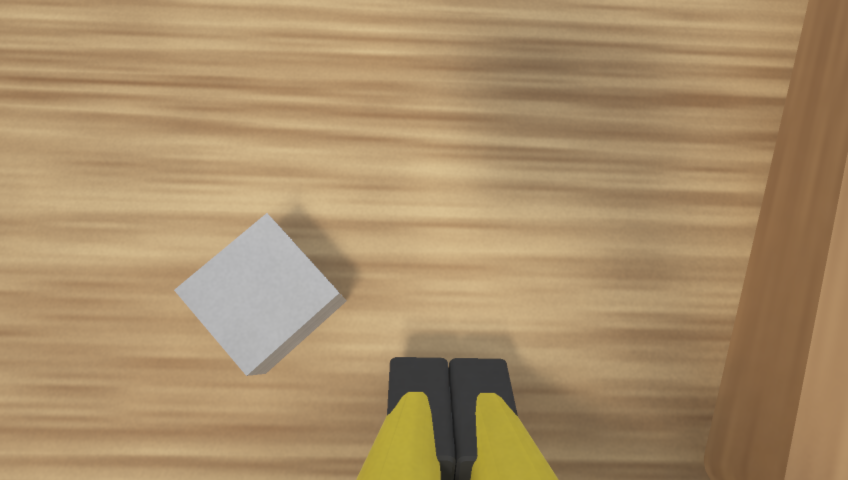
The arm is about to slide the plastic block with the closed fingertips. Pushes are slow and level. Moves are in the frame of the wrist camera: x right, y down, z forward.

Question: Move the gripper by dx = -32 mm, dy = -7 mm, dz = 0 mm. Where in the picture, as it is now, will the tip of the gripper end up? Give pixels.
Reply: (278, 338)

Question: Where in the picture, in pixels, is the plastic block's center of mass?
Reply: (266, 295)

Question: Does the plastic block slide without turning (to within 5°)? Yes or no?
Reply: No

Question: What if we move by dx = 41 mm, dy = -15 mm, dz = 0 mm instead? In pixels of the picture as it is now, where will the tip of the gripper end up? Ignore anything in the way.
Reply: (663, 296)
